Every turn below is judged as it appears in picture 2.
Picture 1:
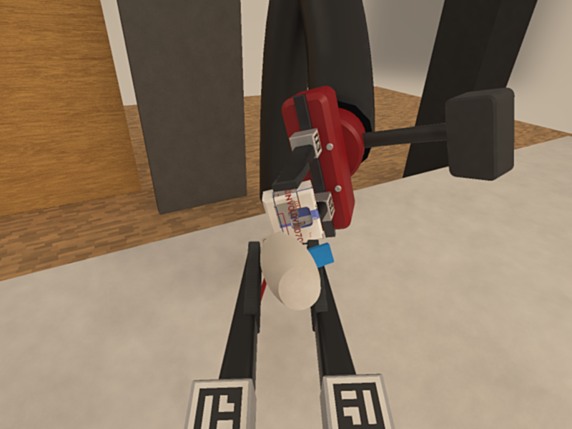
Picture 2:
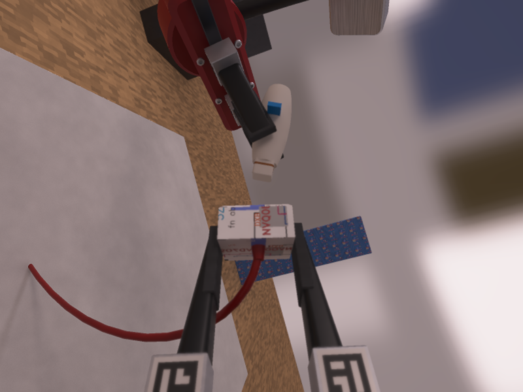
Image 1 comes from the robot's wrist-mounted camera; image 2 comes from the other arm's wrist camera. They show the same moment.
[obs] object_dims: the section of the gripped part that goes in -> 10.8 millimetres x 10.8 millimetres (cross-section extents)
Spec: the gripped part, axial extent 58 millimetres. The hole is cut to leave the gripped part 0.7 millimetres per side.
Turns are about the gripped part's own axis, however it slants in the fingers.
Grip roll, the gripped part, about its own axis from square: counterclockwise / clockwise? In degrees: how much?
Clockwise, 15.2 degrees
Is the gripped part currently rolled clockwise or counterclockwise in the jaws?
Clockwise
